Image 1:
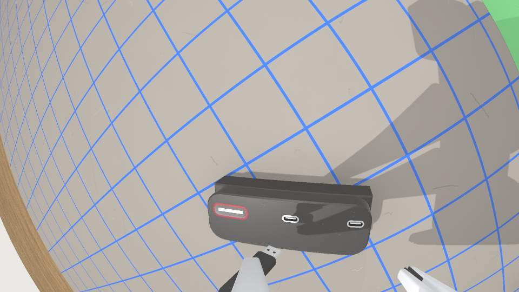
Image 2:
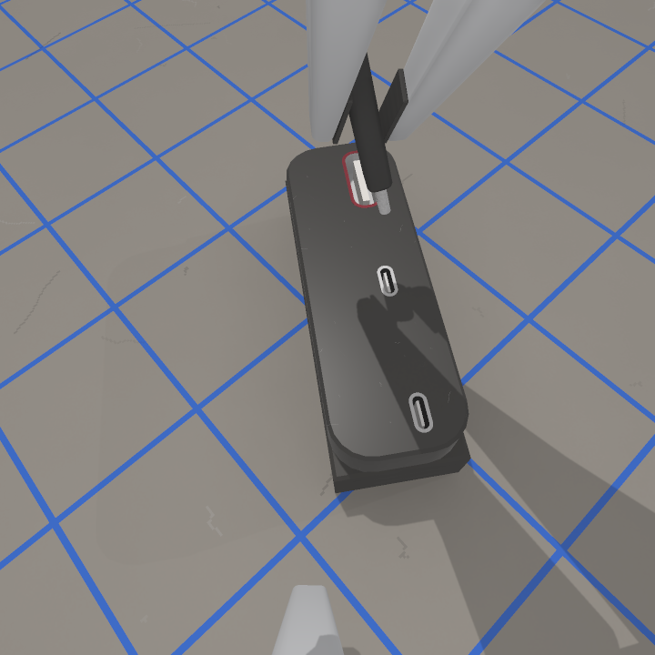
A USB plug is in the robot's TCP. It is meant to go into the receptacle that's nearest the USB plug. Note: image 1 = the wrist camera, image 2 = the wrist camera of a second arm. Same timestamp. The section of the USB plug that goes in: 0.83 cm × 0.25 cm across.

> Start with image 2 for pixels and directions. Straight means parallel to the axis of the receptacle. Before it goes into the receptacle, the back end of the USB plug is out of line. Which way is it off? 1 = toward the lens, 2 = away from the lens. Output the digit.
2
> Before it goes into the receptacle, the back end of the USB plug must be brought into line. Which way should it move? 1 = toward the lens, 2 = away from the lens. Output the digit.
1
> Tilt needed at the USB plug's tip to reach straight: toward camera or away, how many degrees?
Away, 16°
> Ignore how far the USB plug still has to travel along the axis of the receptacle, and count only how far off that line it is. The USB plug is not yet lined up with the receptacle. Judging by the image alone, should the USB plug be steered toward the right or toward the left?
Toward the right
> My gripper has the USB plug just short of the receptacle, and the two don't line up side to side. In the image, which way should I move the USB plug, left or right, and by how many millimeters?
Right, 3 mm
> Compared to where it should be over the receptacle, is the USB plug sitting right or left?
left
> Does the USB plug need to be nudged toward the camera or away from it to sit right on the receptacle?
Toward it
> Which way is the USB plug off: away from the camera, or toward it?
away
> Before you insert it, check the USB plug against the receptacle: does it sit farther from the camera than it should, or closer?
Farther
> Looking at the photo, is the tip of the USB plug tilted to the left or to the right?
To the right.
